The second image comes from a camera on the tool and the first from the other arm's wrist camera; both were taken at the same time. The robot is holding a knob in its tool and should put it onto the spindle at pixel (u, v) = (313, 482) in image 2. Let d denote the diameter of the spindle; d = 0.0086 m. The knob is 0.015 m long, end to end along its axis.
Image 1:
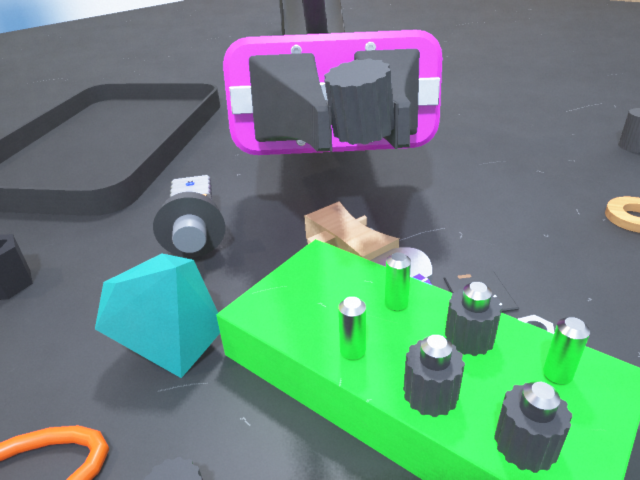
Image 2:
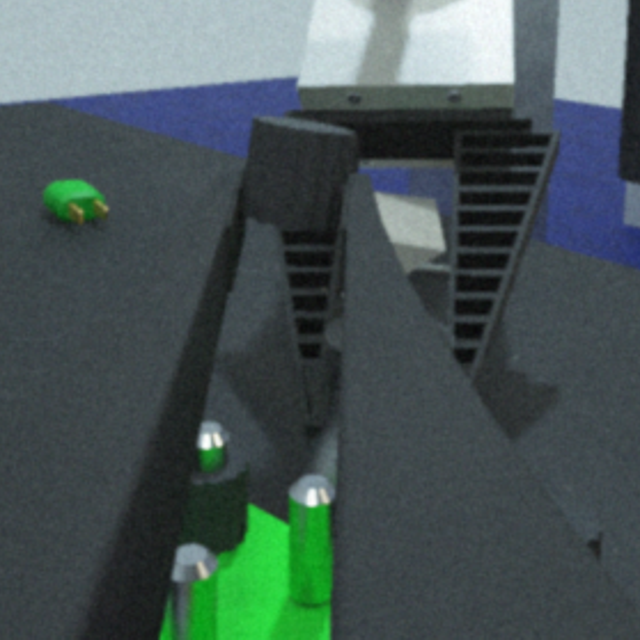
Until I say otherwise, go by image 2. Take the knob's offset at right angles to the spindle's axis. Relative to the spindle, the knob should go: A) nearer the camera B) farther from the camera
B

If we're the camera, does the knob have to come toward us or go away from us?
away from us

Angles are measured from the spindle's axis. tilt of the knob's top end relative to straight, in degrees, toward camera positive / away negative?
-5°

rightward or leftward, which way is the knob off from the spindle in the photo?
leftward

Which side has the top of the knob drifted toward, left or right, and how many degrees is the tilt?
Right, 8°
